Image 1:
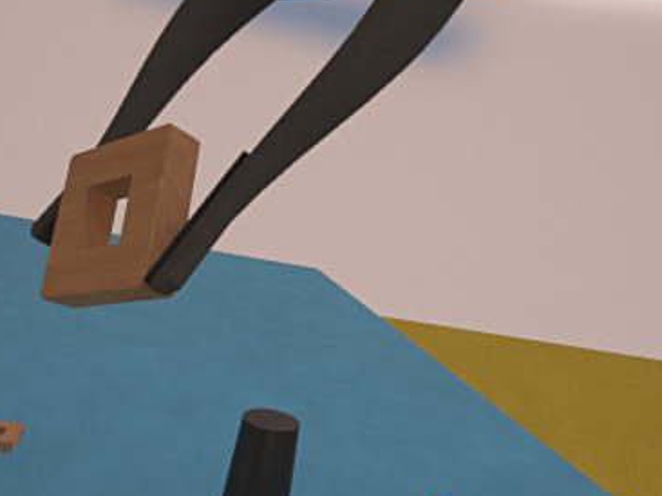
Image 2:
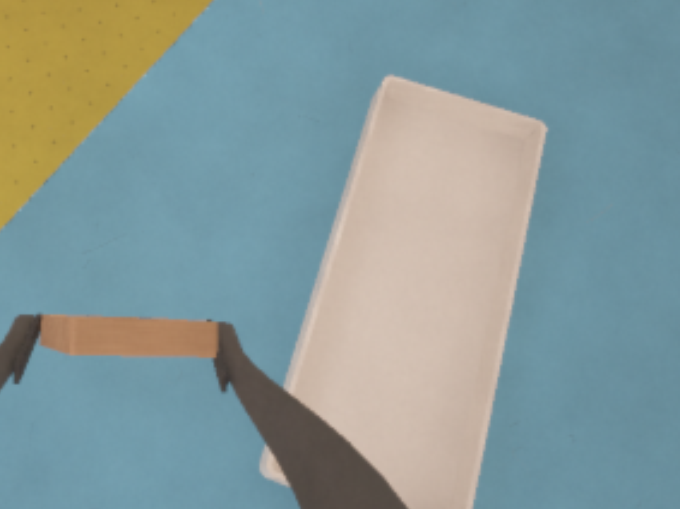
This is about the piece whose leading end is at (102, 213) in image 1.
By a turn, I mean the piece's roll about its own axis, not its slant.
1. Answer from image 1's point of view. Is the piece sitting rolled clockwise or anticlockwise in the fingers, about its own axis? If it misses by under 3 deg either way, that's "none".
anticlockwise

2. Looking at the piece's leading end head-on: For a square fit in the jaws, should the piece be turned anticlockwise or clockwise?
clockwise

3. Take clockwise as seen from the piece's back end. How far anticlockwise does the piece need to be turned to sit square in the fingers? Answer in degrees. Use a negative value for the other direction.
19

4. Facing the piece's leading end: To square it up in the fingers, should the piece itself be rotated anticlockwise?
no
